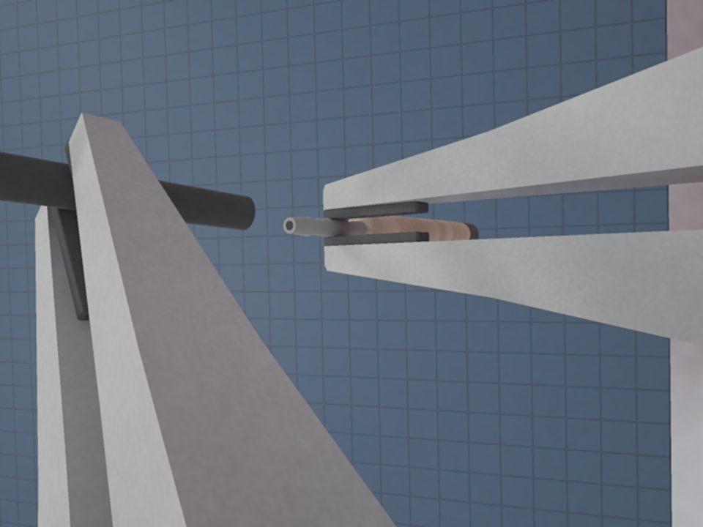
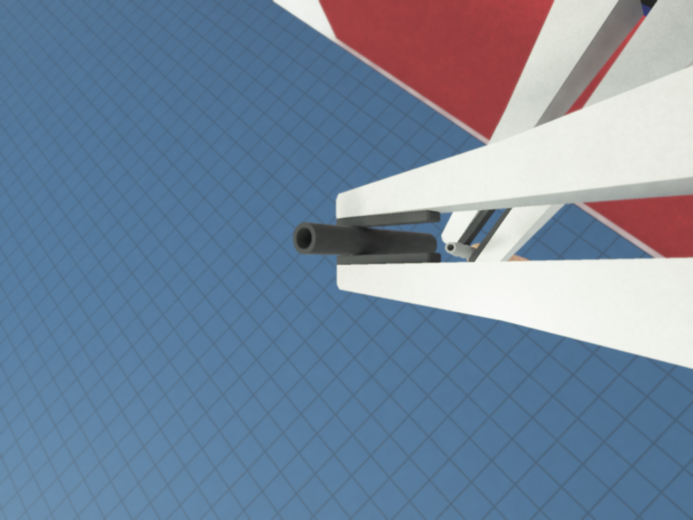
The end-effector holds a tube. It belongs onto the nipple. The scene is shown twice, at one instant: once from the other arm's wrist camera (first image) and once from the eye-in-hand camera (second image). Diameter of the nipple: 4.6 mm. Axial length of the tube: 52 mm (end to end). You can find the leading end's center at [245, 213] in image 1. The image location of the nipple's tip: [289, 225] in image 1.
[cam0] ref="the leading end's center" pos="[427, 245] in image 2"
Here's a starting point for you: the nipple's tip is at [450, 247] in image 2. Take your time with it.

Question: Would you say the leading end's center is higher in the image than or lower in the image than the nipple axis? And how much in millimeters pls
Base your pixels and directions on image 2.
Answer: lower, 1.3 mm
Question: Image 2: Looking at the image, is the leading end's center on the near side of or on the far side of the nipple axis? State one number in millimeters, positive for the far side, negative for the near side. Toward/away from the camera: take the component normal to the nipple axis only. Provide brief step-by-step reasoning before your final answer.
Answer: Image 2: leading end at [427, 245], nipple at [450, 247]
Image 1: leading end at [245, 213], nipple at [289, 225]
Let g be the gap along the axis, d the offset away from image 2's camera, and s the offset downward in image 2
s ≈ 1.3 mm
In image 2 it looks 6.7 mm out along the axis: 0.36 g + 0.93 d - 0.01 s = 6.7
In image 1 it looks 9.2 mm out along the axis: 0.65 g + 0.35 d + 0.67 s = 9.2
Solving: g = 11.3 mm, d = 2.9 mm
Answer: 2.9
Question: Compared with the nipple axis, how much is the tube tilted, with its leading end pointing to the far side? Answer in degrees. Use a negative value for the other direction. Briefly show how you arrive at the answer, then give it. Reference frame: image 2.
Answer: If it were straight, the tube would be seen about 24° from end-on
It's seen about 32° from end-on
Its rear end leans 32 - 24 = 8° to the far side, so its leading end points to the near side
Answer: -8
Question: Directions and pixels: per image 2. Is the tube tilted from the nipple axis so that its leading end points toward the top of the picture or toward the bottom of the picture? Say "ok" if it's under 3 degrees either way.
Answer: up
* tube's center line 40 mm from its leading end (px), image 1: [31, 180]
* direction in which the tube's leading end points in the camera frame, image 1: [0.68, 0.06, 0.73]
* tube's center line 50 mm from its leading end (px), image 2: [309, 238]
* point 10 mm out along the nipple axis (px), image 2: [438, 244]
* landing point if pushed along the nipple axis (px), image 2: [440, 248]
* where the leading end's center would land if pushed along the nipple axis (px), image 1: [281, 216]
